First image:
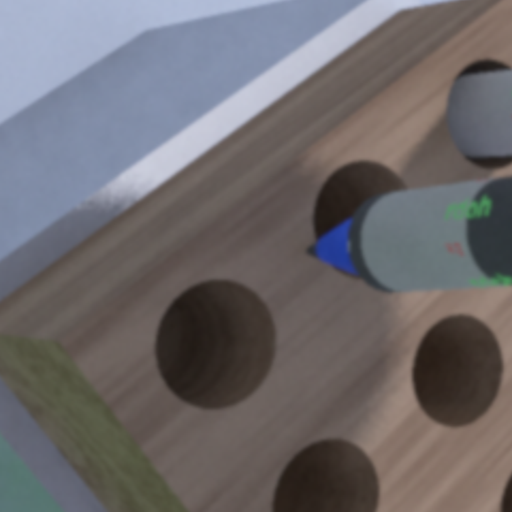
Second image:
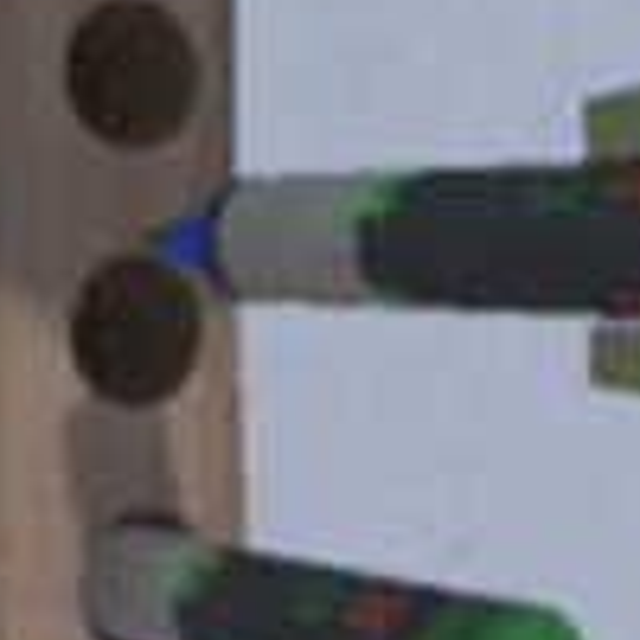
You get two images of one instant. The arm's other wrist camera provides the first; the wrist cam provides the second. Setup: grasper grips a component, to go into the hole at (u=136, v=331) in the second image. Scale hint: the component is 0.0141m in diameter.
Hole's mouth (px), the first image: (365, 220)
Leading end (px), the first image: (310, 251)
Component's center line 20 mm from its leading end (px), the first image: (384, 243)
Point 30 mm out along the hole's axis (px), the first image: (484, 218)
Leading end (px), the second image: (149, 239)
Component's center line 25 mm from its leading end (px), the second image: (270, 239)
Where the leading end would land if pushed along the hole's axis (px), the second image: (149, 239)
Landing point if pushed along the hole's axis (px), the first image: (309, 251)

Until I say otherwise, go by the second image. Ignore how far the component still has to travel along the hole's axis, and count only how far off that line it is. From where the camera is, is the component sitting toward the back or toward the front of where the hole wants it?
back

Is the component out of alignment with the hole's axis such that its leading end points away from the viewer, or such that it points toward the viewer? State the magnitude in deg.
3 degrees toward

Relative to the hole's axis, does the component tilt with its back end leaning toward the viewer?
No

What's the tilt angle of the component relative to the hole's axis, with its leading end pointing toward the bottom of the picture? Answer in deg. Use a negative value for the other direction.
-2

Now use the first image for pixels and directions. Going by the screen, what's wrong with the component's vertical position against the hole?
It's low
